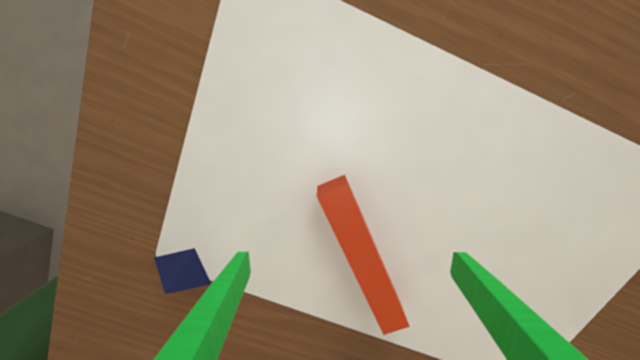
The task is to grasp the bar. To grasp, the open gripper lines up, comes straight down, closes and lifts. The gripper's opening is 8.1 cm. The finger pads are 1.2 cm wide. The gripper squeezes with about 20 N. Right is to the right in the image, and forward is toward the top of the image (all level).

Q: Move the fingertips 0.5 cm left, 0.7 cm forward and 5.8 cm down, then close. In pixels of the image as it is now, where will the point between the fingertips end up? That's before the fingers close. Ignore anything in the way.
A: [333, 193]

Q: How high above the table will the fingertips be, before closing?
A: 2.6 cm

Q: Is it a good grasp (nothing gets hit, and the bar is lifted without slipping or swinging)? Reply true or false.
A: false

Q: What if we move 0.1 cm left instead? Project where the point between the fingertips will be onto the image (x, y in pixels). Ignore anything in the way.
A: [347, 261]

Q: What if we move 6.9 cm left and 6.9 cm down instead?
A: [235, 196]

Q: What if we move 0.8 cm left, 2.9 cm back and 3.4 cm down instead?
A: [328, 269]

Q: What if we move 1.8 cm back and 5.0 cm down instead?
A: [341, 237]

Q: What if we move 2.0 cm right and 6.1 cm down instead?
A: [372, 202]

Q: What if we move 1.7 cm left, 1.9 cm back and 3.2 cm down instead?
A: [312, 256]

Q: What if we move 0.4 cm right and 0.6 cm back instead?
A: [359, 274]

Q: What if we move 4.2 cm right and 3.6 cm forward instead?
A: [472, 176]
